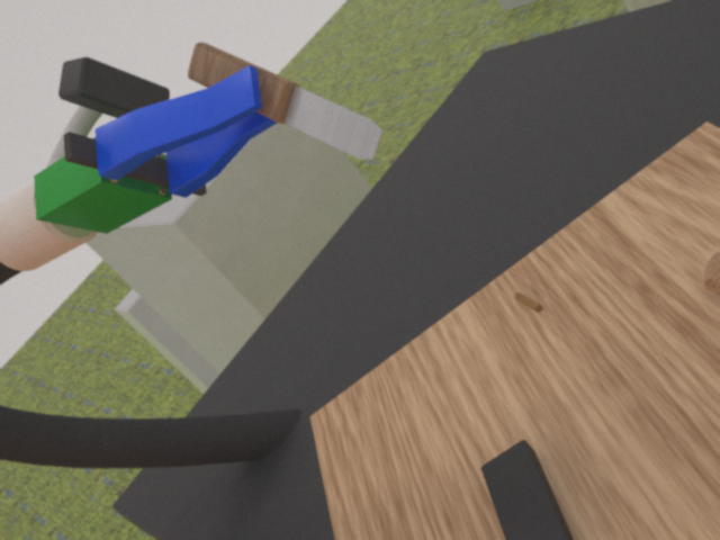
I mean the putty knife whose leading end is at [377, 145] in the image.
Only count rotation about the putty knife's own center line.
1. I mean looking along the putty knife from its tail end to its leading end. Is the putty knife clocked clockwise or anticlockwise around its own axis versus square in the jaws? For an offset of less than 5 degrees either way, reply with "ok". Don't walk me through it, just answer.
clockwise
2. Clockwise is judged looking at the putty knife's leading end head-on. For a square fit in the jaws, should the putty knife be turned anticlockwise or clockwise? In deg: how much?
9 degrees clockwise
